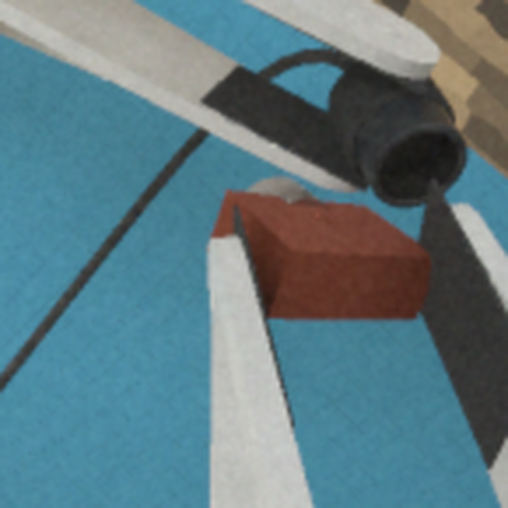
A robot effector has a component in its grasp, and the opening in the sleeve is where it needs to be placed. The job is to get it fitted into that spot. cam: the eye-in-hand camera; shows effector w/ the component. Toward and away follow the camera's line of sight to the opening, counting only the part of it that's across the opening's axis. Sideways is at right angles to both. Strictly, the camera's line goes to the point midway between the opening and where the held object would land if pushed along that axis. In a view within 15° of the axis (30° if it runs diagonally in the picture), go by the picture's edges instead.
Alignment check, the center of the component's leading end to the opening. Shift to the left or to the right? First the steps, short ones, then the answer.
Leading end at (266, 207), opening at (420, 169)
Gap along the axis ≈ 2.0 mm
Pushed straight in, it lands at (264, 200)
Its miss has a component of 155.6 px to the left
Scale that way ≈ 5.92 px/mm
Offset = 155.6 / 5.92 = 26.3 mm
=> Right

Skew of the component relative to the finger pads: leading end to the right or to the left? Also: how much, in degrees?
Left, 16°

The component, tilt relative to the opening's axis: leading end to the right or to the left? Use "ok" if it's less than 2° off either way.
Left

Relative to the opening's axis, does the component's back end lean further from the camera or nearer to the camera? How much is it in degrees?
Nearer, 6°
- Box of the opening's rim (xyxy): [380, 134, 459, 202]
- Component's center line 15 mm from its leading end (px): (311, 247)
